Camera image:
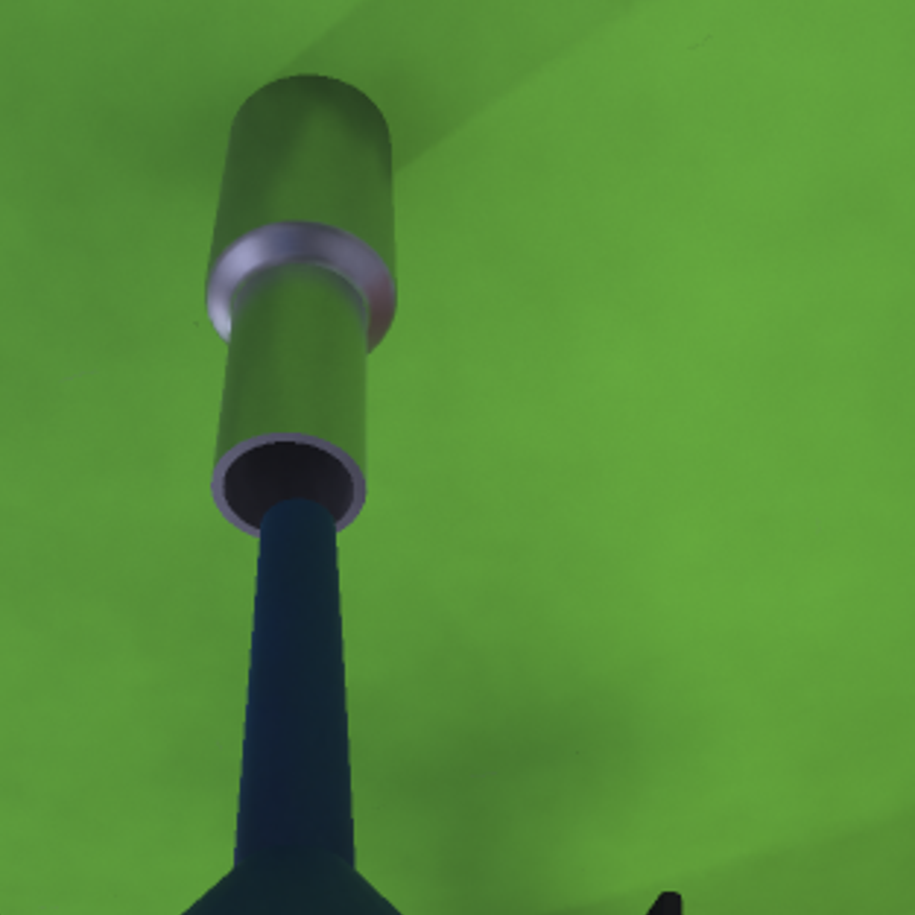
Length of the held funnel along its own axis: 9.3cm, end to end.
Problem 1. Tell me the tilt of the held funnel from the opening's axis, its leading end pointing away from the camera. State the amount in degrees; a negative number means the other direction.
8
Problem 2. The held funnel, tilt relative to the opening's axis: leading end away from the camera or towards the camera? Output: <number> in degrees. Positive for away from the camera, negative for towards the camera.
8
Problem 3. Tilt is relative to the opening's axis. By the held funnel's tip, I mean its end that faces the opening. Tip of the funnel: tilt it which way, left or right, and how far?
2° to the right
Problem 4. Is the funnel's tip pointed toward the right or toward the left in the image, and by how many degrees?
Toward the left, 2°
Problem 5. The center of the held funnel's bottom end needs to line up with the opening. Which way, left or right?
Left
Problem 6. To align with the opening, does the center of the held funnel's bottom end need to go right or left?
Left
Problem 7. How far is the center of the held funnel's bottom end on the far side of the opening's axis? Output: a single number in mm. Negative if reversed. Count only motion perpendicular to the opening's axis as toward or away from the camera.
-4.8
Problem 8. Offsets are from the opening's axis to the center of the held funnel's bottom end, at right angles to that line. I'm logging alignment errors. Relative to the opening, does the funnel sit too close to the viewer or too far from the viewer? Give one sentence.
It sits too close to the viewer.
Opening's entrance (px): (288, 490)
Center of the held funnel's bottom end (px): (298, 528)
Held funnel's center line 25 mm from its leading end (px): (296, 688)
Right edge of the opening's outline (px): (354, 494)
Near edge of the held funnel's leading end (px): (299, 498)
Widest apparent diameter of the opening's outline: 131 px
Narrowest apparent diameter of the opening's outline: 93 px
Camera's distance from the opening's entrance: 15.1 cm
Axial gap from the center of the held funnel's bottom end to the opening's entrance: 10.9 mm
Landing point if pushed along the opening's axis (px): (301, 461)
